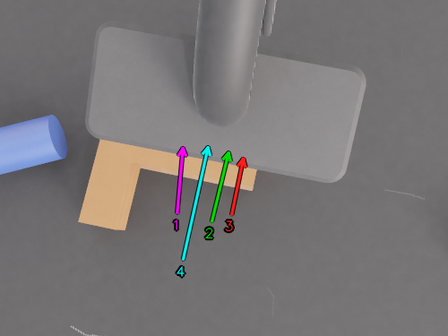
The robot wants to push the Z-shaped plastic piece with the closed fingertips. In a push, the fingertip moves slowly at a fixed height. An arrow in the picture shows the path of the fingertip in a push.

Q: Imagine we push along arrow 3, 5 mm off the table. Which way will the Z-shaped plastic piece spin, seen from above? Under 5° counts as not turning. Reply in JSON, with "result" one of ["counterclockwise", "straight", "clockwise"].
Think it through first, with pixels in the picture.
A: The push goes from (231, 214) to (243, 158).
In the picture, it goes mostly up.
The center of mass is at (180, 156).
The push's line passes right of the center of mass.
Pushing up, right of the center of mass, turns it counterclockwise.
Answer: {"result": "counterclockwise"}
